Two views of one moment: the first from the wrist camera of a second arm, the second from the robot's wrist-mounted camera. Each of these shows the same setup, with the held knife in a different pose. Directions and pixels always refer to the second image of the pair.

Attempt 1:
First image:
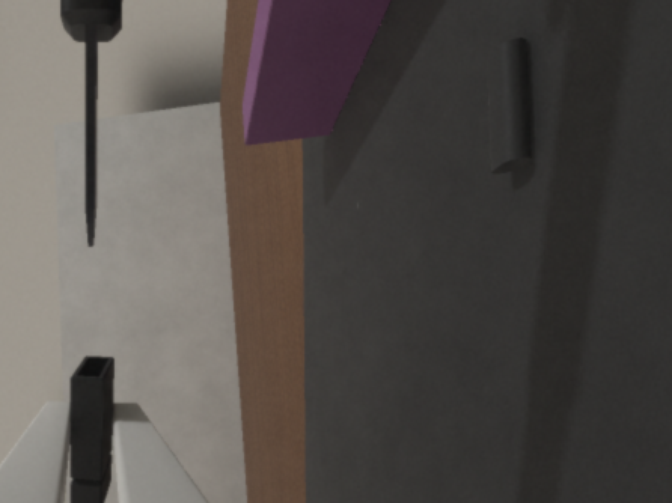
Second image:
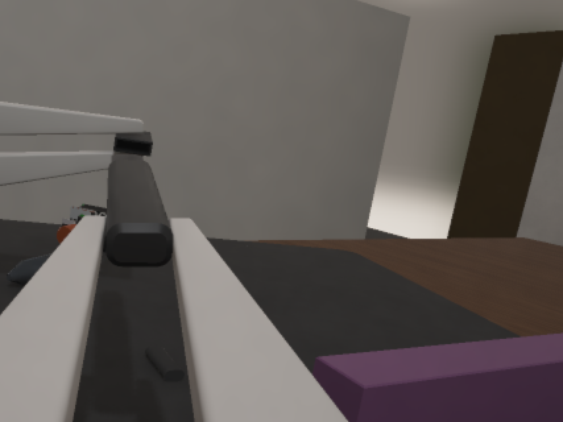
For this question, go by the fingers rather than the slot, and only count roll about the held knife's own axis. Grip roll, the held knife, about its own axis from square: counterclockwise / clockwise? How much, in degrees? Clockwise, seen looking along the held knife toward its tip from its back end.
0 deg

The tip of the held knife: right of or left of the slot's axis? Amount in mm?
left, 3.2 mm

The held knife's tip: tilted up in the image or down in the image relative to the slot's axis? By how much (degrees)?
0 deg
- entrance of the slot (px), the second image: (133, 146)

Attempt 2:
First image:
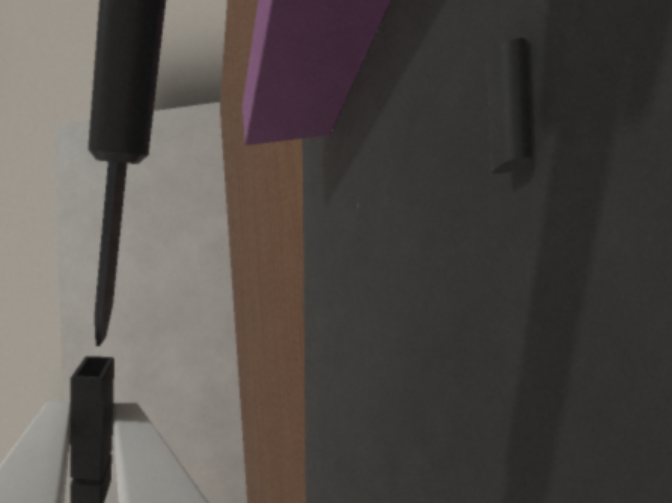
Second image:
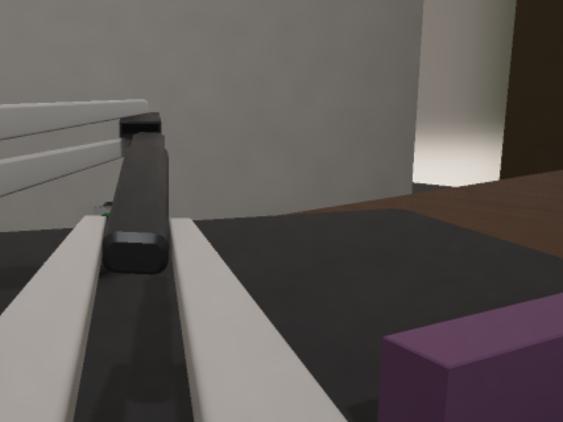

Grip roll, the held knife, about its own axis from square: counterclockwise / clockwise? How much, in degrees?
0 deg

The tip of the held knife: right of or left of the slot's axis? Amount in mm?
right, 4.5 mm

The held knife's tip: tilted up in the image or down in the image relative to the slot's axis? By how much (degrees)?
up, 5 deg
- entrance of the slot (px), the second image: (140, 129)

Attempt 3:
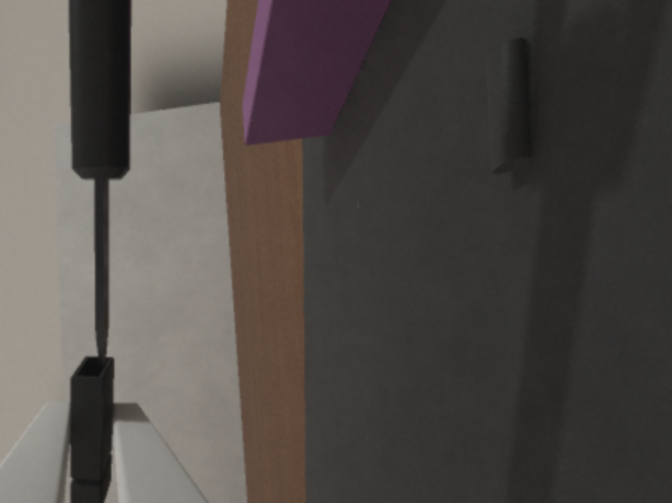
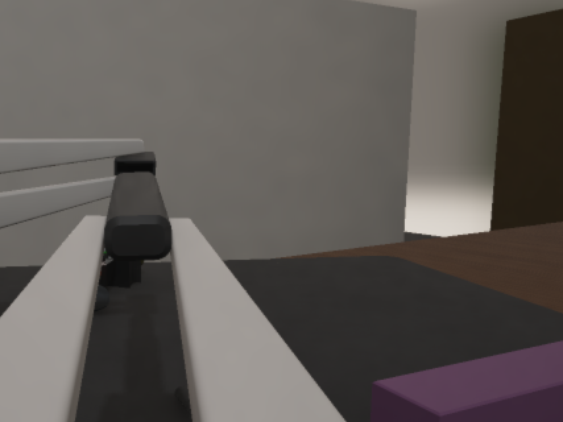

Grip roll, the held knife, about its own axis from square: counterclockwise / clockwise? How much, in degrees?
counterclockwise, 4 deg

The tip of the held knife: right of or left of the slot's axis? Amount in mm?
left, 0.1 mm

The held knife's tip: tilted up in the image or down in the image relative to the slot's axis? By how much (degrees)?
down, 2 deg
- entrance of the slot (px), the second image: (135, 168)

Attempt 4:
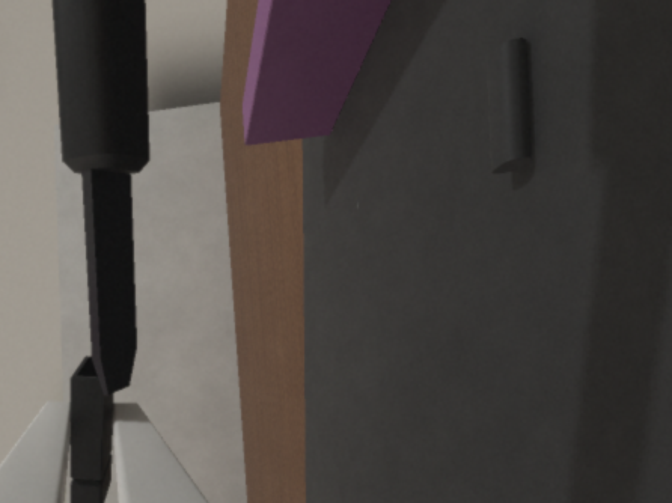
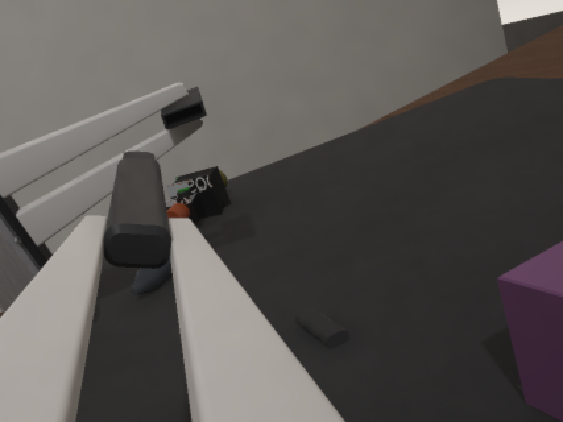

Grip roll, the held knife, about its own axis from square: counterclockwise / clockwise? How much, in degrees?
clockwise, 1 deg

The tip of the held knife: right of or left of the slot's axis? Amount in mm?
left, 21.3 mm

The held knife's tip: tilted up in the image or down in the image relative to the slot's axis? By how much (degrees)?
down, 6 deg
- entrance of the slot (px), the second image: (183, 115)

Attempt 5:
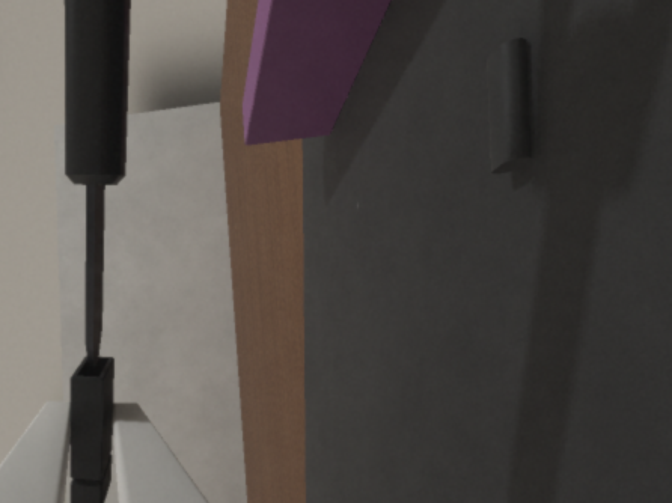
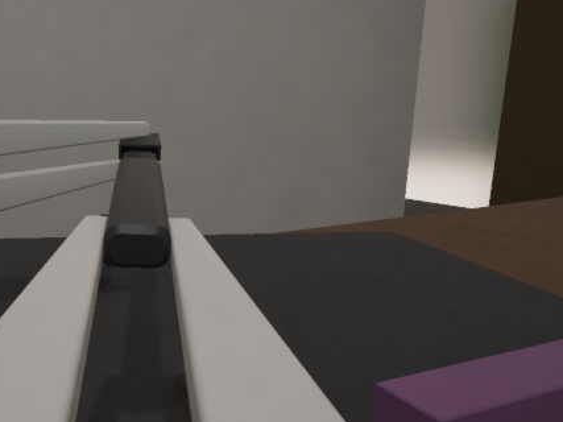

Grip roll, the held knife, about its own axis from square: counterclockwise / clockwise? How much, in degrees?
0 deg

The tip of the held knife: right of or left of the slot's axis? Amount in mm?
0.0 mm

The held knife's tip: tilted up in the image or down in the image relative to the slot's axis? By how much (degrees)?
0 deg
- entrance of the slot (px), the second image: (139, 152)

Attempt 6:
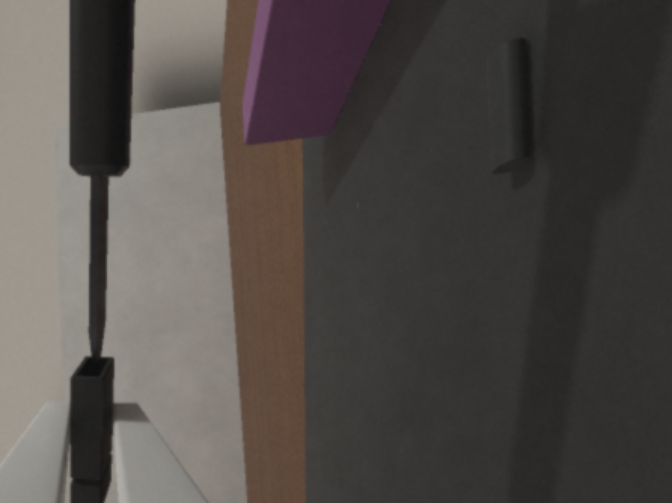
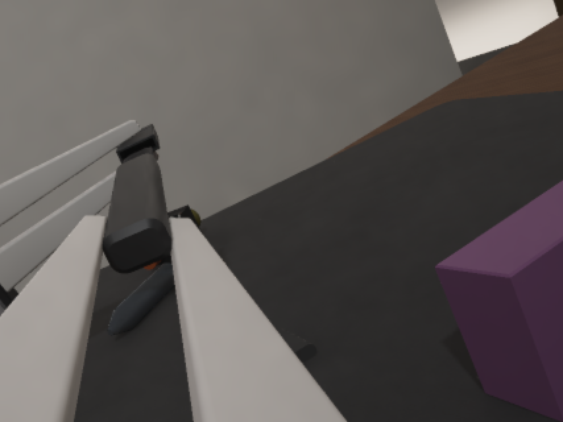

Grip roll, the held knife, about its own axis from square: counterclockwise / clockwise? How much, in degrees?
counterclockwise, 26 deg

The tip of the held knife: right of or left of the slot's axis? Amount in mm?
right, 0.3 mm

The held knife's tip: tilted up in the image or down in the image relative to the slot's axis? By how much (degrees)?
0 deg
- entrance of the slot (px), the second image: (137, 149)
